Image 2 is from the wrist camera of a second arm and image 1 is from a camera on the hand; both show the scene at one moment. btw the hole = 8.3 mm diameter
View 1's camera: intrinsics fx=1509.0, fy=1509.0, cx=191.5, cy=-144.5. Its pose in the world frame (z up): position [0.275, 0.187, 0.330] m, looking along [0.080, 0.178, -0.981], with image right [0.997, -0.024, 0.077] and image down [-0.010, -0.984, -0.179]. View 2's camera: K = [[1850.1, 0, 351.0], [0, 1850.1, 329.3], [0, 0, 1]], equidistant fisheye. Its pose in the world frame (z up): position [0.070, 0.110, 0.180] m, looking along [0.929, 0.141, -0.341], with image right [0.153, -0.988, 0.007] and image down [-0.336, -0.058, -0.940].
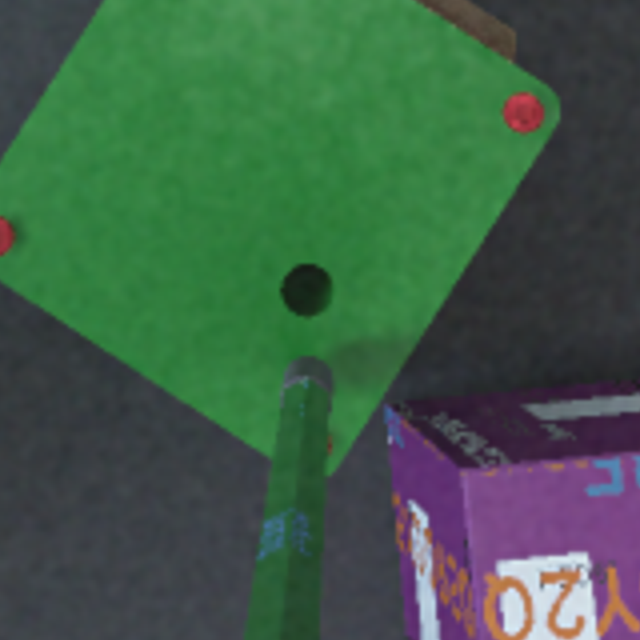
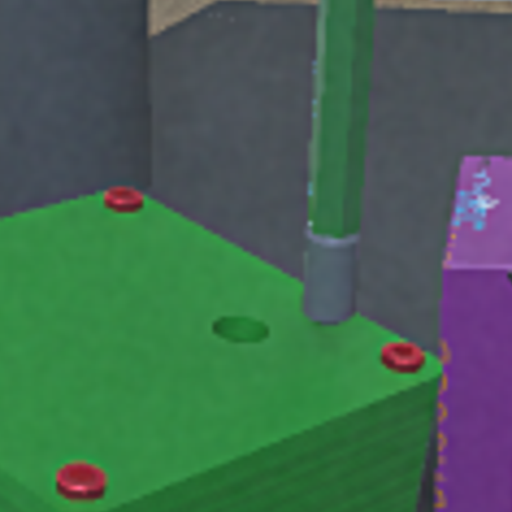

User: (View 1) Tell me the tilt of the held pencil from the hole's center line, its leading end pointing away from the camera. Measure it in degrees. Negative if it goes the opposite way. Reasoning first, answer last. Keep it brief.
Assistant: Leading end at x=308, y=379
50 mm back along its center line: x=298, y=484
If it were straight, that would be at x=331, y=516
The difference has a component of 36.2 px towards the camera
At about 8.55 px/mm, that's 36.2 / 8.55 = 4.2 mm
Its tail end leans asin(4.2 / 50) = 5° that way, so its leading end points away from the camera
So: 5
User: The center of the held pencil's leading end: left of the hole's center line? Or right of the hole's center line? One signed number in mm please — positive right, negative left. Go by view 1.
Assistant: -2.3
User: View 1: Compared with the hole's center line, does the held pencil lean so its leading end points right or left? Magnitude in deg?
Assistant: Right, 4°
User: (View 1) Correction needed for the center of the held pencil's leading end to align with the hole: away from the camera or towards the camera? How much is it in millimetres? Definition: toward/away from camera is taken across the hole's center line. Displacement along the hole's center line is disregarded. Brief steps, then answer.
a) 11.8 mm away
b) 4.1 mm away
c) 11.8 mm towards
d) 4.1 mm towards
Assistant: View 1: leading end at x=308, y=379, hole at x=307, y=290
View 2: leading end at x=328, y=315, hole at x=240, y=329
Let g be the gap along the axis, d the offset away from view 1's camera, and s the offset to the right in view 1
s ≈ -2.3 mm
In view 1 it looks 12.7 mm out along the axis: 0.26 g + 0.97 d + 0.02 s = 12.7
In view 2 it looks 3.5 mm out along the axis: 0.89 g + 0.46 s = 3.5
Solving: g = 5.1 mm, d = 11.8 mm
So: c
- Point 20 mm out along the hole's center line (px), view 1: x=314, y=327
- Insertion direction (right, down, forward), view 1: [0.02, 0.02, 1.00]
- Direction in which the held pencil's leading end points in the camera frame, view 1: [0.10, 0.10, 0.99]
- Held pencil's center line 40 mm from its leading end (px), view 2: x=344, y=50
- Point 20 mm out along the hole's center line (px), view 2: x=258, y=201
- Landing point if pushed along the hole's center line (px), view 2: x=323, y=347
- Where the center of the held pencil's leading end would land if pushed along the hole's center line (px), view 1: x=306, y=368
